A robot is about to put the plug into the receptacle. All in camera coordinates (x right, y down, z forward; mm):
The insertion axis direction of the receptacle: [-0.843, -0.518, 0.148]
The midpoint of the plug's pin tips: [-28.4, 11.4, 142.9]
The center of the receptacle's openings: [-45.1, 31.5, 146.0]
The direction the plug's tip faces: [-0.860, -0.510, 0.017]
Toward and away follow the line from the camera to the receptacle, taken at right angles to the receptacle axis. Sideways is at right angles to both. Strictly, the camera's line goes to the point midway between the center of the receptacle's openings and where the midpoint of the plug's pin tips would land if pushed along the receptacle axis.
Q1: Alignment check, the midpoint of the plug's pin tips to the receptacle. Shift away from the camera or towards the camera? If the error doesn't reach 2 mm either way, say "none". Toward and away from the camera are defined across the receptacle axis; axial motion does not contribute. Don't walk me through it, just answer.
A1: Away
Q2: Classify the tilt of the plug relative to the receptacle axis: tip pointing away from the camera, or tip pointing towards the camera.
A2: Towards
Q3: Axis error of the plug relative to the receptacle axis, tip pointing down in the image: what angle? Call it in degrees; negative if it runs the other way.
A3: 3
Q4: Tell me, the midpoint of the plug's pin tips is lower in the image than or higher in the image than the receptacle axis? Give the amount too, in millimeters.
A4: 24.3 mm higher
